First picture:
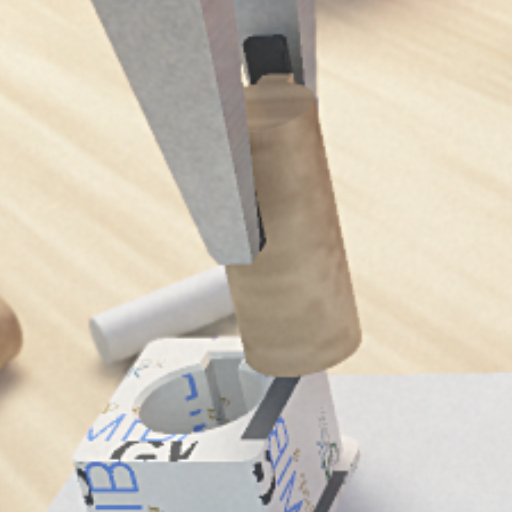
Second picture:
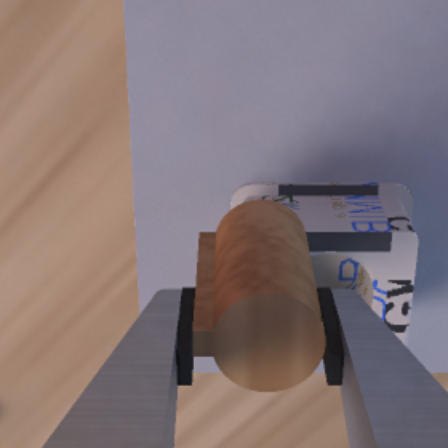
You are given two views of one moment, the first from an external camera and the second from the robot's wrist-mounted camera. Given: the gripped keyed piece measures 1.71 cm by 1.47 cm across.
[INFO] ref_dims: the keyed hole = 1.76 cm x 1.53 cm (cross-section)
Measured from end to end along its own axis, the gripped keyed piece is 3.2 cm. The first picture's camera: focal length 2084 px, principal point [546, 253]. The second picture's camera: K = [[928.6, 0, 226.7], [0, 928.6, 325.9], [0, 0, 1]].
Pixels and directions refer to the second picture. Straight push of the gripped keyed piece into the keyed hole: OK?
Not yet. Shift the gripped keyed piece 9.4 mm to the right and 11.6 mm away from the viewer. Then guide it straight in.
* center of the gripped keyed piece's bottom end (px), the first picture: [303, 345]
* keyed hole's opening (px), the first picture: [200, 396]
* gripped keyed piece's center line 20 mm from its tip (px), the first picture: [272, 202]
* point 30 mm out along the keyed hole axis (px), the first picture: [145, 172]
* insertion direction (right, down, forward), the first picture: [0.13, 0.88, 0.46]
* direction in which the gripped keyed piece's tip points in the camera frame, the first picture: [0.13, 0.88, 0.46]
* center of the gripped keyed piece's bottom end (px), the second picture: [260, 242]
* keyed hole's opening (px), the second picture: [327, 297]
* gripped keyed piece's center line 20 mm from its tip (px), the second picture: [265, 300]
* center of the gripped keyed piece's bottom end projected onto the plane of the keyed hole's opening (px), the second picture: [260, 242]
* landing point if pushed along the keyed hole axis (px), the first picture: [304, 347]
